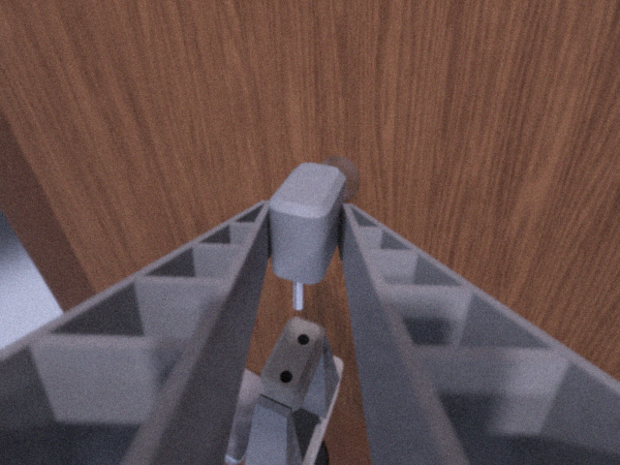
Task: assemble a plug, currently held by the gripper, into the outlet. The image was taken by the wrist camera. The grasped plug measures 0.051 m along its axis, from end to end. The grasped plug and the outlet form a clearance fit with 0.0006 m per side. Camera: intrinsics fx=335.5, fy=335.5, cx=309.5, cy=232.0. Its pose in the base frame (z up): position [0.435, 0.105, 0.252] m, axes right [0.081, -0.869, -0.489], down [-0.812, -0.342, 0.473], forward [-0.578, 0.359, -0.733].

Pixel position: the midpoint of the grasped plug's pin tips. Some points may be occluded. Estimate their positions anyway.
(305, 289)
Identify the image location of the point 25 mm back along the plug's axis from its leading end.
(307, 244)
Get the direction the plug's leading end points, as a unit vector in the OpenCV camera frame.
[-0.03, 0.79, 0.61]
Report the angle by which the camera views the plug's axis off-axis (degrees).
42
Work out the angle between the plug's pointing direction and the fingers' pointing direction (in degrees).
75
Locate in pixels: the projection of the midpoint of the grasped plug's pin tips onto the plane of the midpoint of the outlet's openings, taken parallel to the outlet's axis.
(304, 327)
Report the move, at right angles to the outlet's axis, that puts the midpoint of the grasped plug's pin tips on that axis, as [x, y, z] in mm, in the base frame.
[-2.4, -3.7, 14.9]
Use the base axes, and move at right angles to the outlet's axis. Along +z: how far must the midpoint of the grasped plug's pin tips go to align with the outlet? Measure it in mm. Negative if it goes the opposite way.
+14.9
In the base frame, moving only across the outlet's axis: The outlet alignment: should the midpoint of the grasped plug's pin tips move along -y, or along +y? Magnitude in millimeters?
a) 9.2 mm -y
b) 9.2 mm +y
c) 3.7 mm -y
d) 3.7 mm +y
c
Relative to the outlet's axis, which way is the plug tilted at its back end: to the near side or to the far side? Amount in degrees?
6° to the far side
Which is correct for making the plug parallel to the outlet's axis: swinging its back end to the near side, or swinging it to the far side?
Near side
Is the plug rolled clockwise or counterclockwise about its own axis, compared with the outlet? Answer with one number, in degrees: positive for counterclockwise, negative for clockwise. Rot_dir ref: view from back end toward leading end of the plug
+4
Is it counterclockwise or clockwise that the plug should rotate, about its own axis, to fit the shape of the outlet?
Clockwise
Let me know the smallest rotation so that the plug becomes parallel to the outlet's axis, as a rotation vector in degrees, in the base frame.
[0, -5, -2]
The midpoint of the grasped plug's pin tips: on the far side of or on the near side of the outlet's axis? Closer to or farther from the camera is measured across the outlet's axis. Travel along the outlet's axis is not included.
Far side
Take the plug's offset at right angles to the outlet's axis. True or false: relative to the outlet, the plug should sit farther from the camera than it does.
False
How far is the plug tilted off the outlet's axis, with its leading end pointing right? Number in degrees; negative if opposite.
-1
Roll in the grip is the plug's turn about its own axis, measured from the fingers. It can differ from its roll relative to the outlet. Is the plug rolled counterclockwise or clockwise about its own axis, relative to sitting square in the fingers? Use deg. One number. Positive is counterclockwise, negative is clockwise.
-17
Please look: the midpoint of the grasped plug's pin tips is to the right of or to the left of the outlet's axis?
Right
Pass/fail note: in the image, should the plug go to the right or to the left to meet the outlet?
To the left
